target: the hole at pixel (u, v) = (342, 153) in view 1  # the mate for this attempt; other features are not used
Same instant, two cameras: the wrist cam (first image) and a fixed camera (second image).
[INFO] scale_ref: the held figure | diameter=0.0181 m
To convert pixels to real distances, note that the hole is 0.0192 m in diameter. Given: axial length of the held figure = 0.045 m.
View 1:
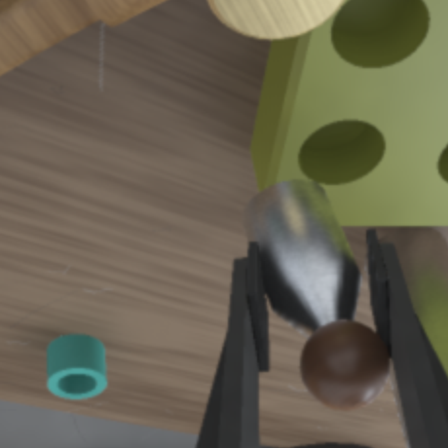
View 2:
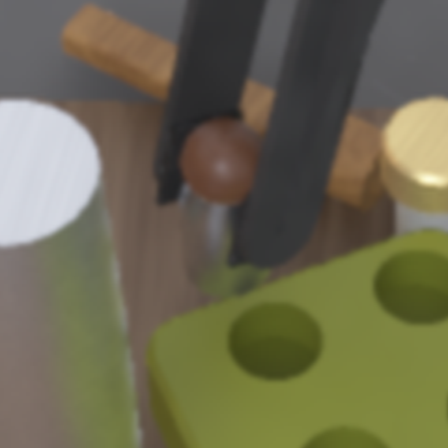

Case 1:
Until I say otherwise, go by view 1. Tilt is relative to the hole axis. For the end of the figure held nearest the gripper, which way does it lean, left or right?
right

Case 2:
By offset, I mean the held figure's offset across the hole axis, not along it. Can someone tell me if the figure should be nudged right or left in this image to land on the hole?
It should be nudged right.

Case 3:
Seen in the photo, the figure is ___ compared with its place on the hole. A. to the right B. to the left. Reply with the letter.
B

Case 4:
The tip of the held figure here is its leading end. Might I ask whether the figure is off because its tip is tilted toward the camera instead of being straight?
Yes

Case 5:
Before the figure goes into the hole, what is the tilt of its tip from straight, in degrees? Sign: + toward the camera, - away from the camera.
+6°
